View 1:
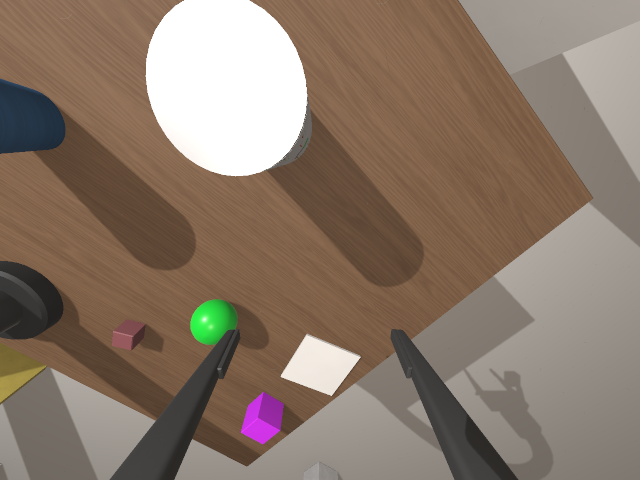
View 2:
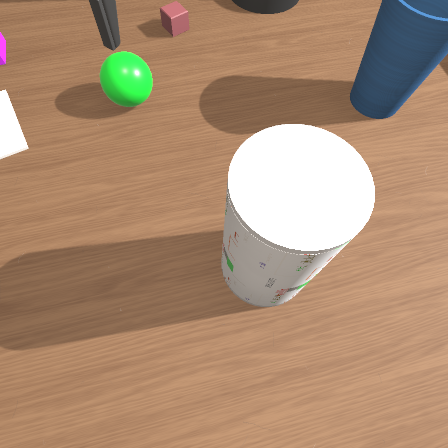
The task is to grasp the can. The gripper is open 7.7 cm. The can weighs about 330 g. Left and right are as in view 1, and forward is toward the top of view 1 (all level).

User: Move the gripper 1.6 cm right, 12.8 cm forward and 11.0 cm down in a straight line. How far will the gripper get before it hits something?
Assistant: About 9.6 cm
